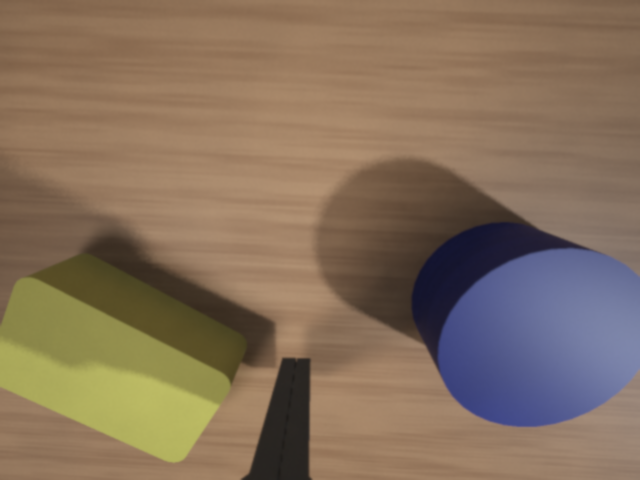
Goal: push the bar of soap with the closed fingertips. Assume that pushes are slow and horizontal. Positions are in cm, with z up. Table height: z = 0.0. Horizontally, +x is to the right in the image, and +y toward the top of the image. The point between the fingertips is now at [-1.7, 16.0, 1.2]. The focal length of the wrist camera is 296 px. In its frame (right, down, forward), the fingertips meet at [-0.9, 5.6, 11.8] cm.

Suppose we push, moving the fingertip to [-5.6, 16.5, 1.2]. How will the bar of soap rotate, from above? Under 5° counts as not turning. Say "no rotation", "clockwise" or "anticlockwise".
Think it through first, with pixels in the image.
The push goes from [296, 382] to [197, 368].
In the image, it goes mostly left.
The center of mass is at [128, 358].
The push's line passes through the center of mass.
Pushing left, through the center of mass, slides it with almost no turn.
Answer: no rotation
